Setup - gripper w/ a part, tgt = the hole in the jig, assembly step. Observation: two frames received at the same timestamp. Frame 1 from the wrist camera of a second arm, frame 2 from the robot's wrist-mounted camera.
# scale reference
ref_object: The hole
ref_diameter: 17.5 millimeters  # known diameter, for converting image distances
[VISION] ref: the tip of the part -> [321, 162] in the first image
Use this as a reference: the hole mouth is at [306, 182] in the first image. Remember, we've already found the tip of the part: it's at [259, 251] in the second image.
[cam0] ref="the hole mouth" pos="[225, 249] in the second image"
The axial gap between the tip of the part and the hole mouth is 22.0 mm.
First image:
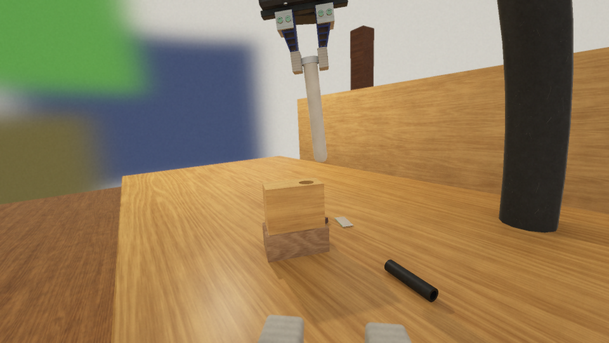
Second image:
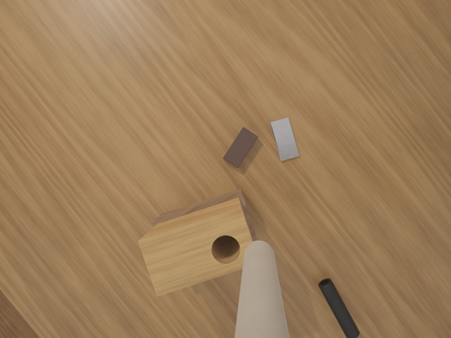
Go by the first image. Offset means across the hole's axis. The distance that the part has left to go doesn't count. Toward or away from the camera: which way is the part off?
Away from the camera

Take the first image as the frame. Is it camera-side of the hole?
No.

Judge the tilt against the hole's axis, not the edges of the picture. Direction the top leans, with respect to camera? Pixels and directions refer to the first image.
Toward the camera.

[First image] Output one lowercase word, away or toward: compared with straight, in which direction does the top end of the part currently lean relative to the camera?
toward
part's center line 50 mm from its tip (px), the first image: [316, 118]
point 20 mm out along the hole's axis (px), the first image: [305, 165]
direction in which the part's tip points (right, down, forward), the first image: [0.12, 0.97, 0.22]
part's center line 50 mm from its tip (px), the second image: [260, 293]
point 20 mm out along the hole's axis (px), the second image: [225, 259]
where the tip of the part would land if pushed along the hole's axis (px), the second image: [255, 240]
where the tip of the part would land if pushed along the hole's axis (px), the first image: [321, 180]

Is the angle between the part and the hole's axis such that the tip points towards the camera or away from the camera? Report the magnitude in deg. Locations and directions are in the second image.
towards, 1.1 degrees
